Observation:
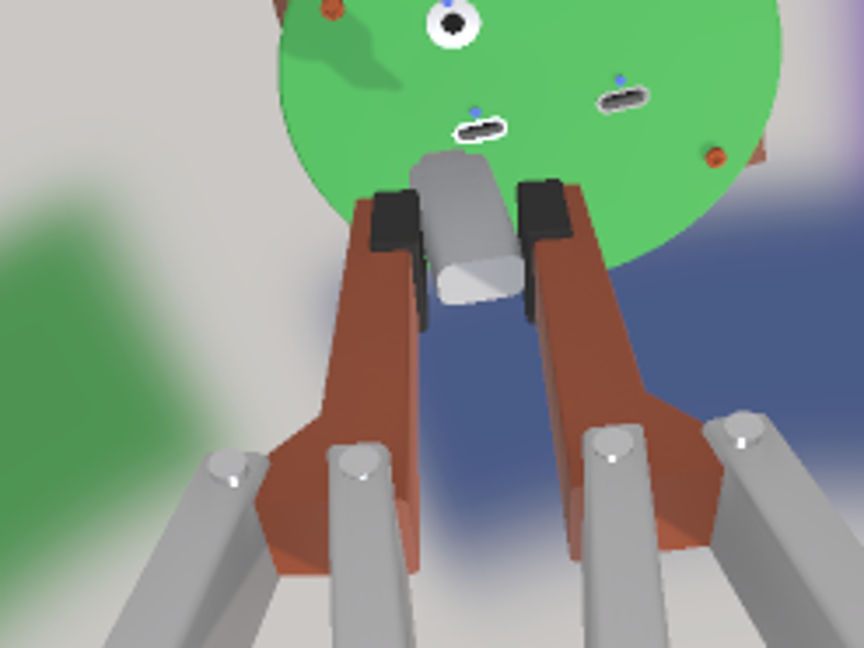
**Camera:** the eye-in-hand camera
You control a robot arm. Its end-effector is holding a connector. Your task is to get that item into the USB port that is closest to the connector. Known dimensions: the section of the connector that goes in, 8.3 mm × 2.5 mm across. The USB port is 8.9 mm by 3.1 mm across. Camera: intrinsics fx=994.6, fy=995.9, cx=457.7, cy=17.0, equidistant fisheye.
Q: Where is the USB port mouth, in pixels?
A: [480, 131]
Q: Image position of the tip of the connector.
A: [442, 156]
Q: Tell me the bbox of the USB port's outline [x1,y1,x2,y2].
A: [457, 120, 503, 140]
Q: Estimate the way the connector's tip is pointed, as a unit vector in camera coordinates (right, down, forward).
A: [-0.17, -0.38, 0.91]
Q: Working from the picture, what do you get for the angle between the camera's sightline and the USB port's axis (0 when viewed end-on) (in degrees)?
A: 31 degrees
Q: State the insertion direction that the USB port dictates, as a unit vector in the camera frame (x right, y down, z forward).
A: [-0.03, -0.41, 0.91]
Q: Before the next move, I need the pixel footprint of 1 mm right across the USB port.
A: 5.3
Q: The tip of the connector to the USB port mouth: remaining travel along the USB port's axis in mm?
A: 9 mm
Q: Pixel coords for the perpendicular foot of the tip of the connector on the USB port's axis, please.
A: [482, 155]
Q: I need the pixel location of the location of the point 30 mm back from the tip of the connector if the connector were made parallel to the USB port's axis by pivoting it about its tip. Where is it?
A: [446, 258]
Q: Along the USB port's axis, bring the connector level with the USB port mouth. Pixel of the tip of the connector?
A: [442, 131]
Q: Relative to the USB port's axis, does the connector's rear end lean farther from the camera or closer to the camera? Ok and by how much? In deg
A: closer, 2 degrees
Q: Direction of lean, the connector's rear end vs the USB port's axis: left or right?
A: right
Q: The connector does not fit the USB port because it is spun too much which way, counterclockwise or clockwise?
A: clockwise
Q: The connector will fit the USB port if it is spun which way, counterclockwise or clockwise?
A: counterclockwise
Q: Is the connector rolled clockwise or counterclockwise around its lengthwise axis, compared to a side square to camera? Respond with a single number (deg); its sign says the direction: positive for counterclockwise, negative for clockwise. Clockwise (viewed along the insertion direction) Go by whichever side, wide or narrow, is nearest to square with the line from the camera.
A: -11
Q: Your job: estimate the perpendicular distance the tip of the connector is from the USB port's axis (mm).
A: 7 mm
